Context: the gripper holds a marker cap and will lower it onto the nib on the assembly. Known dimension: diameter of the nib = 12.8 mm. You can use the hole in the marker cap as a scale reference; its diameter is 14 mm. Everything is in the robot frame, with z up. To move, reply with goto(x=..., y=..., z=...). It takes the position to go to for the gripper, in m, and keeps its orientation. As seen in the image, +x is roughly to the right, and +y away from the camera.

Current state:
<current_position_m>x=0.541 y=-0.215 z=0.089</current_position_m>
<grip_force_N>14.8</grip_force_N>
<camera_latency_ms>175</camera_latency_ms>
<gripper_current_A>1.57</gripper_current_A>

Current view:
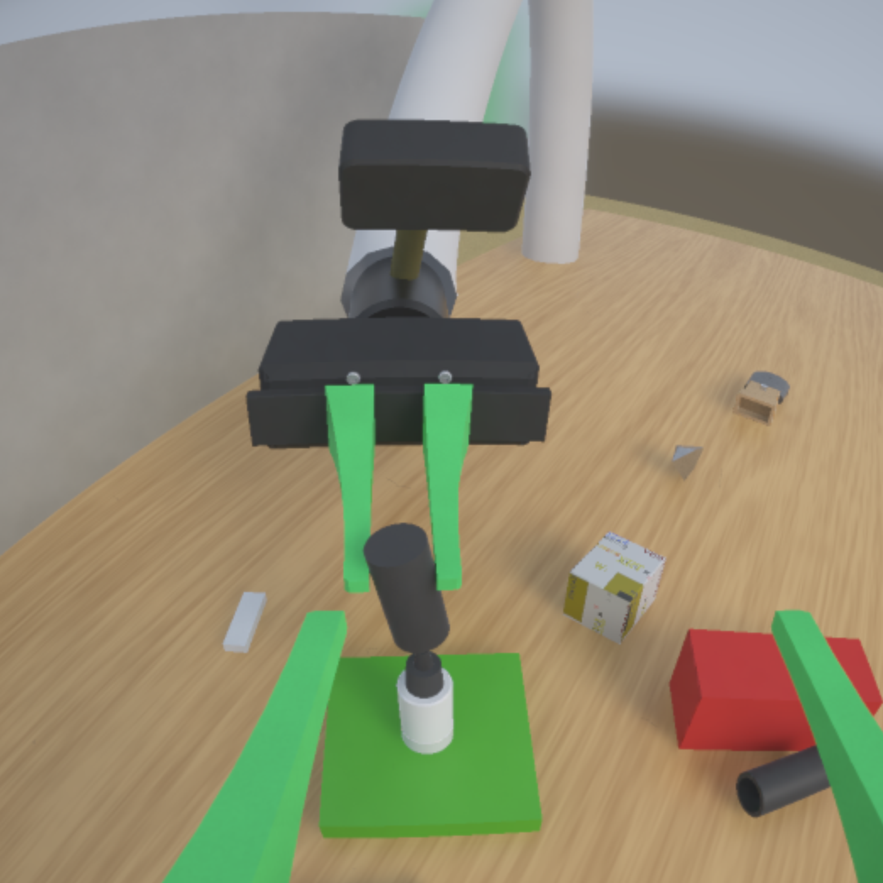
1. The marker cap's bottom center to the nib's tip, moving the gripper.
goto(x=0.541, y=-0.215, z=0.080)
